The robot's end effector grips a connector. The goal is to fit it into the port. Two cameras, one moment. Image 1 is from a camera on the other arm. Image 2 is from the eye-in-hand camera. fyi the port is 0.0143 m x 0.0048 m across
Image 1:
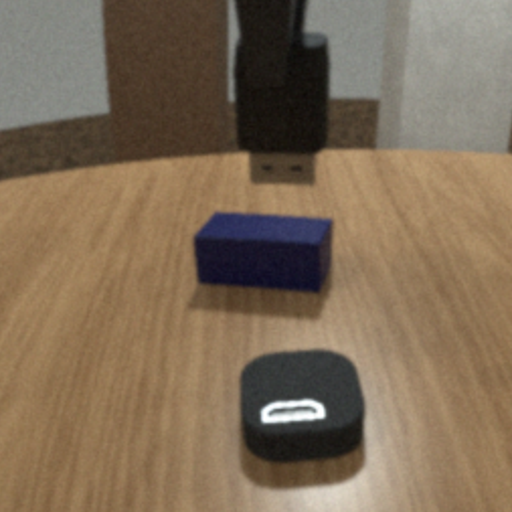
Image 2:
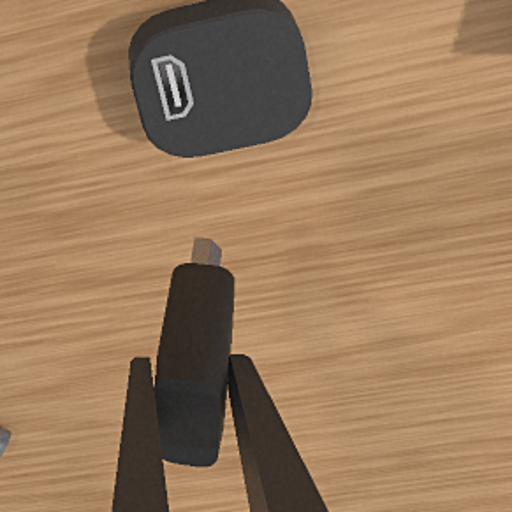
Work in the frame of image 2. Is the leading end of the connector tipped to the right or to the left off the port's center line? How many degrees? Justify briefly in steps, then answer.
Leading end at [207, 270]
30 mm back along its center line: [188, 407]
If it were straight, that would be at [231, 409]
The difference has a component of 41.7 px to the left
At about 7.22 px/mm, that's 41.7 / 7.22 = 5.8 mm
Its rear end leans asin(5.8 / 30) = 11° that way, so its leading end points to the right
Answer: right, 11 degrees

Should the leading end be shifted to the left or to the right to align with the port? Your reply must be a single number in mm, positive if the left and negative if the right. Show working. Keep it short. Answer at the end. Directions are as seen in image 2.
Leading end at [207, 270], port at [173, 87]
Gap along the axis ≈ 65.3 mm
Pushed straight in, it lands at [175, 84]
Its miss has a component of 2.2 px to the right
Scale that way ≈ 4.47 px/mm
Offset = 2.2 / 4.47 = 0.5 mm
Answer: 0.5

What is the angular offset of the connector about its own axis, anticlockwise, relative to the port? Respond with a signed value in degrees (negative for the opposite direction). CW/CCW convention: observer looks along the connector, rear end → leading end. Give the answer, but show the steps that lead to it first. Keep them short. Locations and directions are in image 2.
Across its leading end, its midline runs from [193, 268] to [221, 271]
Matched to the port, that would run from [194, 271] to [221, 269]
So it's rolled about 12° clockwise
Answer: -12

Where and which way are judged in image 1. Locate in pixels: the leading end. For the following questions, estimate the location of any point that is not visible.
[284, 179]

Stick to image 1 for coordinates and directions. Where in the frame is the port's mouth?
[292, 411]

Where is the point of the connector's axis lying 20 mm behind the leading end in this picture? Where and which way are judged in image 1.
[282, 97]

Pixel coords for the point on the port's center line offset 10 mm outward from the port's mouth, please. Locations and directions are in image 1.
[291, 381]

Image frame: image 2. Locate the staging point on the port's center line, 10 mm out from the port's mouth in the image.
[177, 109]

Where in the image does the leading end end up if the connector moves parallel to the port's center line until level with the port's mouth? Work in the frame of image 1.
[290, 410]
